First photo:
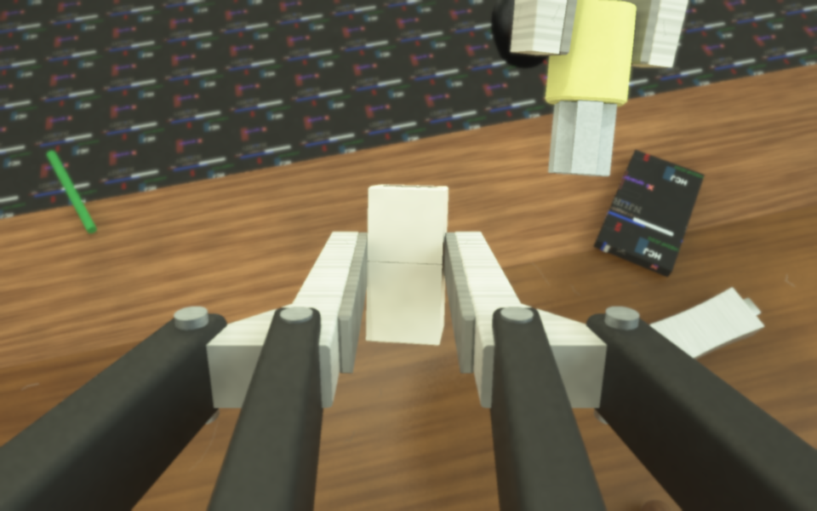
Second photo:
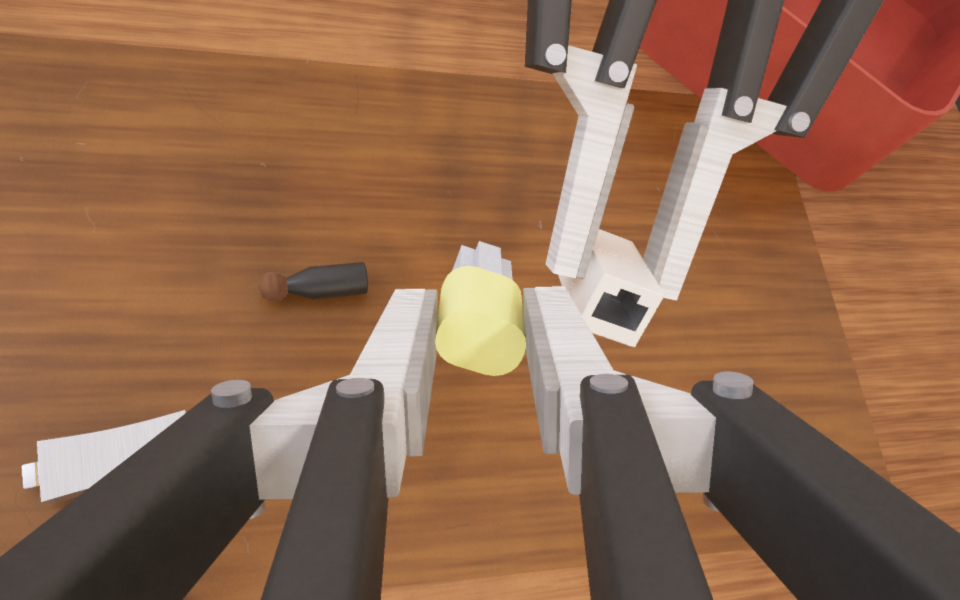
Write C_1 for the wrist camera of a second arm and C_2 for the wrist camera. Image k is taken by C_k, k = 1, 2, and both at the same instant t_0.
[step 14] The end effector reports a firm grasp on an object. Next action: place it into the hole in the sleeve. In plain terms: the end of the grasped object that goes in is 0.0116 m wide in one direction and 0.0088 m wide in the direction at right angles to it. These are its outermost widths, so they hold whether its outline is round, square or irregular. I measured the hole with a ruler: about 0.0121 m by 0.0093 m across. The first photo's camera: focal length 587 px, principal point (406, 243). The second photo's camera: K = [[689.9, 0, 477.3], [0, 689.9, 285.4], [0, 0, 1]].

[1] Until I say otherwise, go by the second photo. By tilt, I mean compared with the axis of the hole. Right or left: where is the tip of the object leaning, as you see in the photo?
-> right
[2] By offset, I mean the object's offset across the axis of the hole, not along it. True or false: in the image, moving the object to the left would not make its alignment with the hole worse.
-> False
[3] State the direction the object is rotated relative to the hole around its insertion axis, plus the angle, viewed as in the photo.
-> counterclockwise, 2.6°
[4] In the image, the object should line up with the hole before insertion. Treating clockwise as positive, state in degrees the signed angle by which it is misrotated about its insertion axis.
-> -2.6°
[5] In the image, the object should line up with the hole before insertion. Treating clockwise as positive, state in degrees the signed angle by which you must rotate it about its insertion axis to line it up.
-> +2.6°
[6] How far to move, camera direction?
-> 23.5 mm away from the camera.
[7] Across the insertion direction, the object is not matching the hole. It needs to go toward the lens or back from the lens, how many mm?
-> Back from the lens, 23.5 mm.
